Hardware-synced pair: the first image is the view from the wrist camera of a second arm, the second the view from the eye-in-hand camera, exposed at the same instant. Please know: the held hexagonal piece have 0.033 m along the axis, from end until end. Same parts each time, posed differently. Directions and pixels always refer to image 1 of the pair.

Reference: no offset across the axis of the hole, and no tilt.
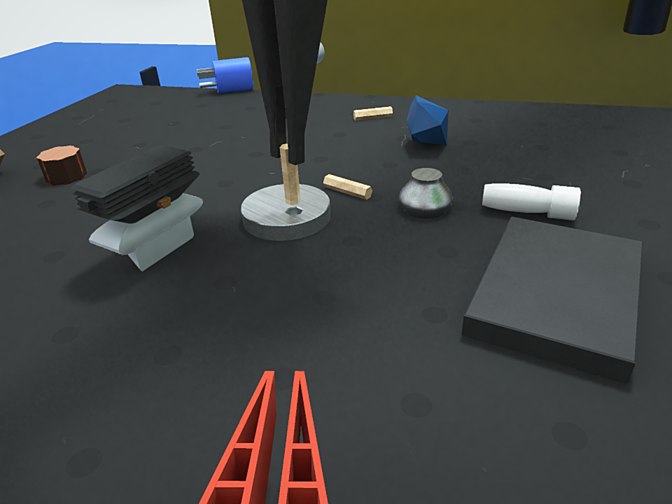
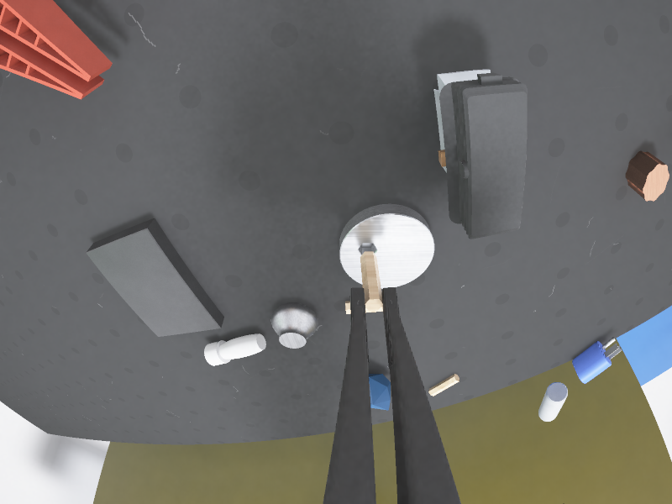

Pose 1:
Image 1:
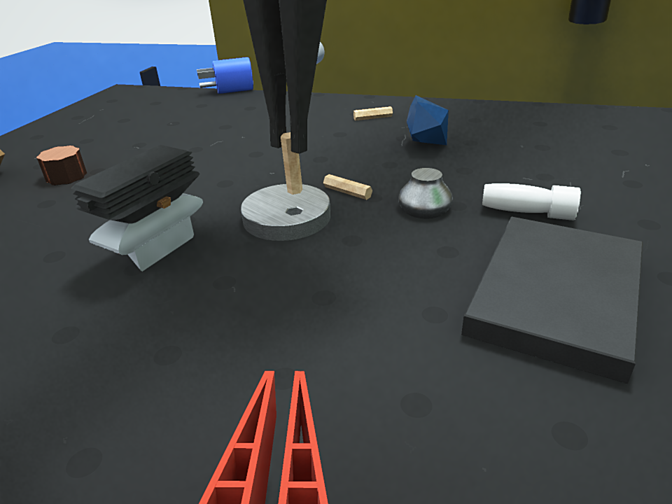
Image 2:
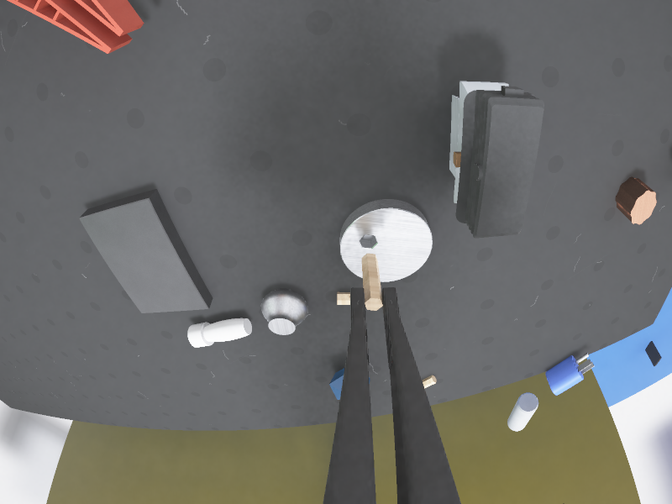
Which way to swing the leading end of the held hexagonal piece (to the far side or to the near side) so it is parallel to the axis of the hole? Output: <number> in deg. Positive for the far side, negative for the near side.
-3

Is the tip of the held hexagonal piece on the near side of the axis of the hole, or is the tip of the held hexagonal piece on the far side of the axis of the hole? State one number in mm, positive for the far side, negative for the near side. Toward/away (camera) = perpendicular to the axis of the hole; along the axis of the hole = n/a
1.6

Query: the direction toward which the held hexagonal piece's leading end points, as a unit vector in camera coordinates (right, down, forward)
[0.05, 0.80, 0.60]

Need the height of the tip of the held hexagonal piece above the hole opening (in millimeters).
11.6 mm

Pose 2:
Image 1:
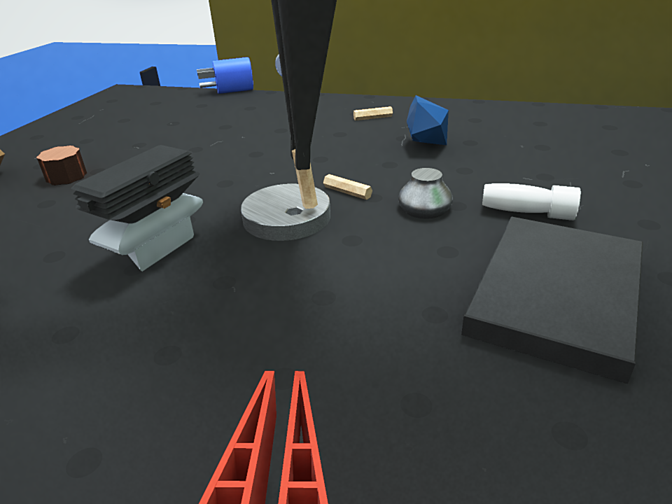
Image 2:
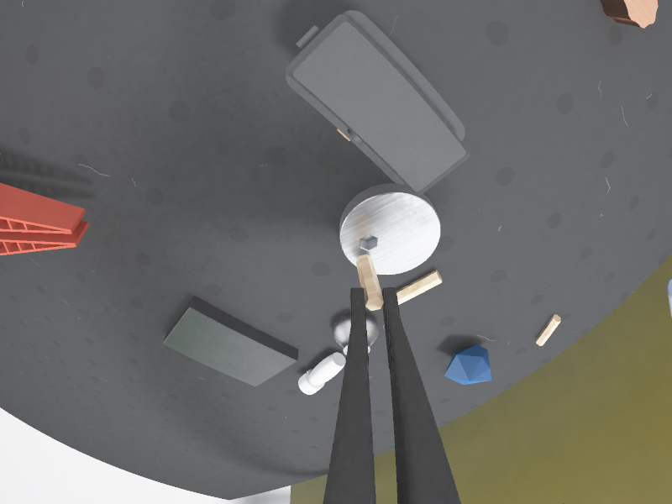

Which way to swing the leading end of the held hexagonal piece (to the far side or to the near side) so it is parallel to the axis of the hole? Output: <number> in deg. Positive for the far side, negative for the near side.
3

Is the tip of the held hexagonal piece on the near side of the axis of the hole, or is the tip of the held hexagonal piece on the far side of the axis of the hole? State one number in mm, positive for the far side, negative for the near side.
-0.9

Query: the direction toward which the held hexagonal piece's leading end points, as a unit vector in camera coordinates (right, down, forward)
[0.15, 0.85, 0.50]

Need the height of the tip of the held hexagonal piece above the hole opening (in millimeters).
3.0 mm

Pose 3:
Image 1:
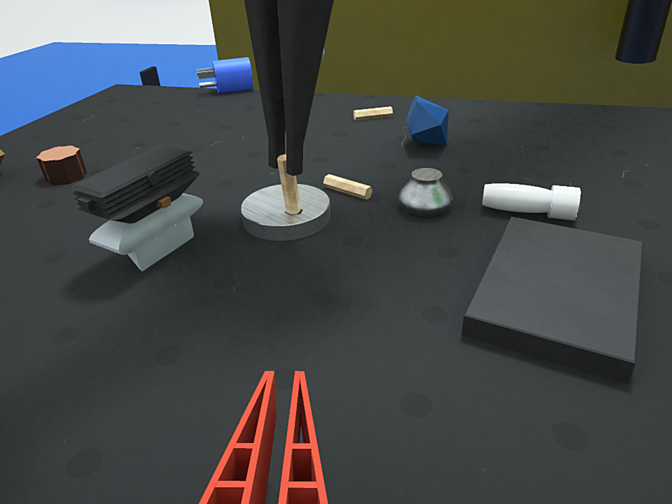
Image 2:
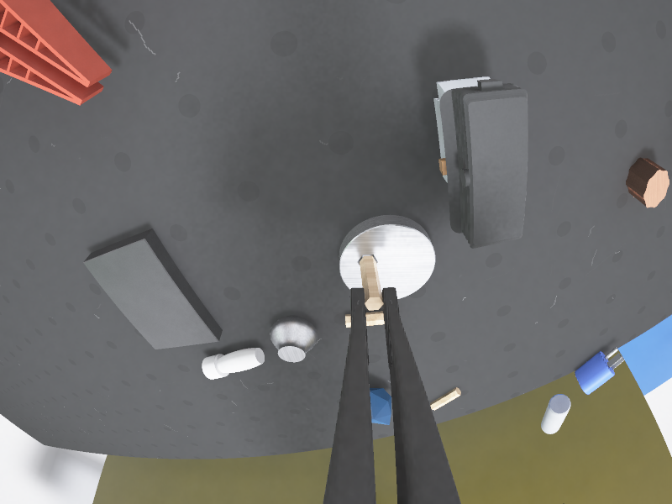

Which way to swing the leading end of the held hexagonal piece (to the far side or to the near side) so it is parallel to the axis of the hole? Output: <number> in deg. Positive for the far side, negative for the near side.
-2

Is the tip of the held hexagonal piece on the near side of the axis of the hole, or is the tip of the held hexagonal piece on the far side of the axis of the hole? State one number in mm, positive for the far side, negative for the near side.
-0.2

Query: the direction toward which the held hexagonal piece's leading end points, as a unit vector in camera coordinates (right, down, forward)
[0.09, 0.81, 0.59]

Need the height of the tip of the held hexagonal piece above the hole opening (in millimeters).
0.4 mm

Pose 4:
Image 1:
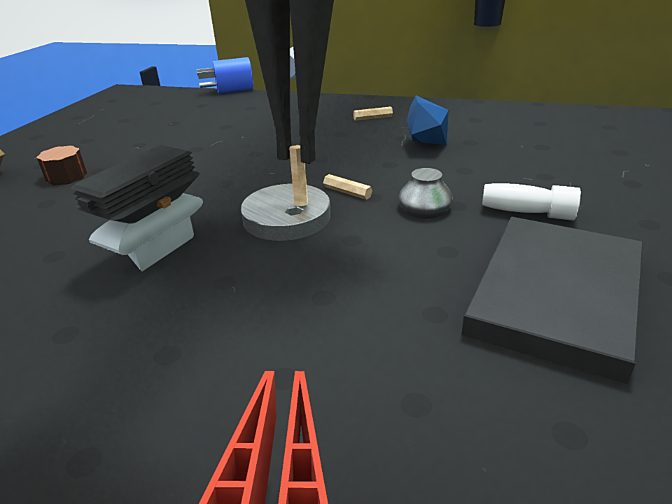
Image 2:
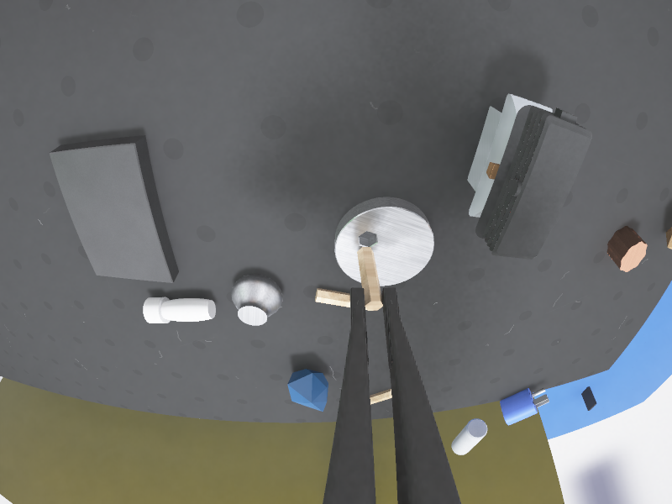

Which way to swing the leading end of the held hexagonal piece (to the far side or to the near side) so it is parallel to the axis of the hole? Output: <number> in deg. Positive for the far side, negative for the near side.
8

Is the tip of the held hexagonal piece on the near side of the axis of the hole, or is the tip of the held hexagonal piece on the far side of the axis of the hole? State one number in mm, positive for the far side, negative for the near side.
5.3

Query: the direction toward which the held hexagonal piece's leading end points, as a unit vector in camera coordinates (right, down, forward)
[0.05, 0.91, 0.42]

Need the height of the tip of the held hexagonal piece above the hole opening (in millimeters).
1.3 mm
